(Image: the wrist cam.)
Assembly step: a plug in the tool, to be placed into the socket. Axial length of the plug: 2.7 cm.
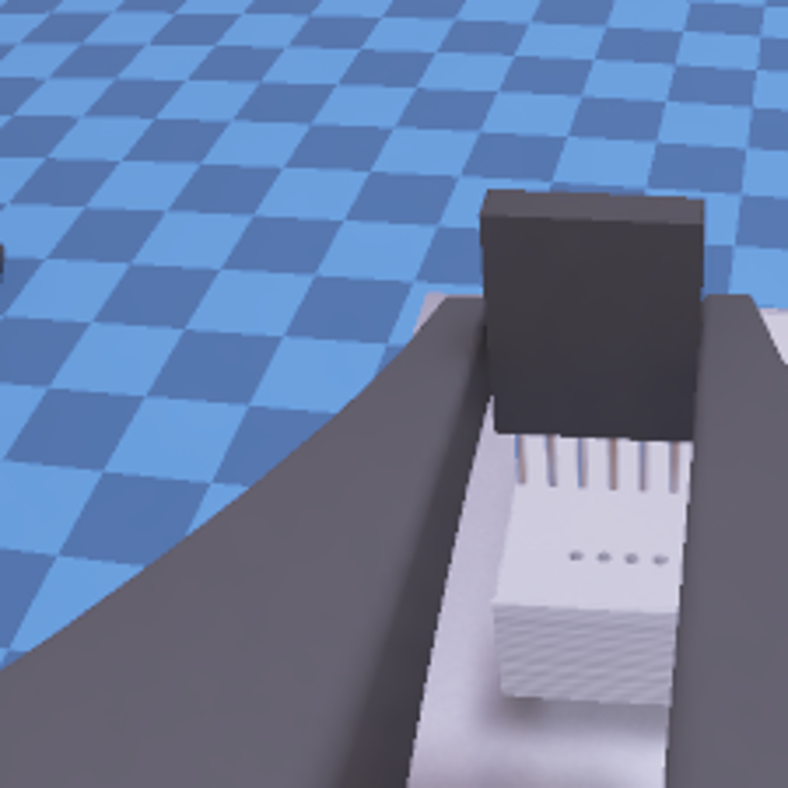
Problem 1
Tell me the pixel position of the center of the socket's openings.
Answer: [646, 558]

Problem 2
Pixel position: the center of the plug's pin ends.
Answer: [598, 485]

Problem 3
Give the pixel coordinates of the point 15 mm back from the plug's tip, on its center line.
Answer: [595, 341]

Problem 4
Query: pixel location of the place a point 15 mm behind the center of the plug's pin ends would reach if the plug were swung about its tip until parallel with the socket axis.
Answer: [595, 341]

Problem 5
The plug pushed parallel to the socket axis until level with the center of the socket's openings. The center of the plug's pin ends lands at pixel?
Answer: [601, 585]

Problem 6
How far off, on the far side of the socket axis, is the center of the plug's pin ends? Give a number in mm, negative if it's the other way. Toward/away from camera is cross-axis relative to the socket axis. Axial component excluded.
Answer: -3.3

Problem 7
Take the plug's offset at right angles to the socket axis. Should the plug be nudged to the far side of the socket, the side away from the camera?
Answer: Yes

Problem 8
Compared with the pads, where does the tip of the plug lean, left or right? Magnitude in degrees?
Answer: 4 degrees left

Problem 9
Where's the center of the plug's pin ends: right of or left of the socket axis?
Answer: Left

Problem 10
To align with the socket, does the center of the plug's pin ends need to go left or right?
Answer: Right
